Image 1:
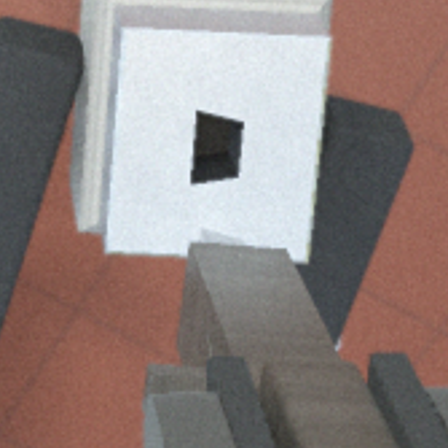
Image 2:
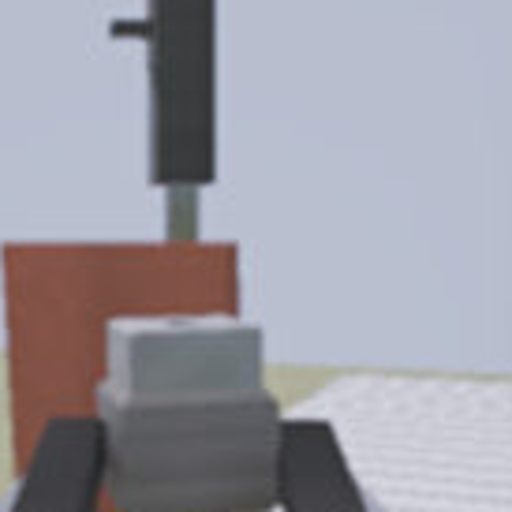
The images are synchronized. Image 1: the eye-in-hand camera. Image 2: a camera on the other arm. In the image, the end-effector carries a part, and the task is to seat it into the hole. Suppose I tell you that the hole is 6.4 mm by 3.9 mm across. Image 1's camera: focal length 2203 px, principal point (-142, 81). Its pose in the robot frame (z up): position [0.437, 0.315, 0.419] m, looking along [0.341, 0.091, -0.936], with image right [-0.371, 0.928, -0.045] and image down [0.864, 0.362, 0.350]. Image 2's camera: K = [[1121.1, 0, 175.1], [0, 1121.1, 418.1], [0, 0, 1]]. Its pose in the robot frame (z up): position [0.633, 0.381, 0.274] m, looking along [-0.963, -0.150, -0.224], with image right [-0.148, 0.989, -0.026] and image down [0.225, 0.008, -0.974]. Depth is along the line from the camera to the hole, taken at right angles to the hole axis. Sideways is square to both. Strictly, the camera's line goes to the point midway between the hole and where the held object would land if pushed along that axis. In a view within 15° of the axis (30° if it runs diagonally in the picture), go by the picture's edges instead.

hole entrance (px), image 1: (217, 148)
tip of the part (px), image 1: (217, 264)
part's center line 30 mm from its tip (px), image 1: (286, 434)
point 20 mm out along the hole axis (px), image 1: (252, 236)
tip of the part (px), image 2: (182, 241)
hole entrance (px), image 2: (181, 322)
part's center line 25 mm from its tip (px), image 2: (180, 29)
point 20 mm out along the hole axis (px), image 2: (176, 164)
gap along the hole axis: 10.4 mm
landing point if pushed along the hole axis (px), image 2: (184, 325)
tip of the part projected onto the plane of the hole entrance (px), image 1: (201, 217)
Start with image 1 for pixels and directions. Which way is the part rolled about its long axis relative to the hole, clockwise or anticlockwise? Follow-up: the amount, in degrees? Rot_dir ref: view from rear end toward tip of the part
clockwise, 2°
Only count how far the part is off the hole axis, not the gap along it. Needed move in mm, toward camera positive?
5.1 mm
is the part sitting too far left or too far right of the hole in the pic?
too far left
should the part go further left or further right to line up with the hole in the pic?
further right
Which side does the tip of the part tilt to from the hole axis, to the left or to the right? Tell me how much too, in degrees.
left, 1°
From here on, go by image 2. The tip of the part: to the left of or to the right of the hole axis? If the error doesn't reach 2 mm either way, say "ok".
ok
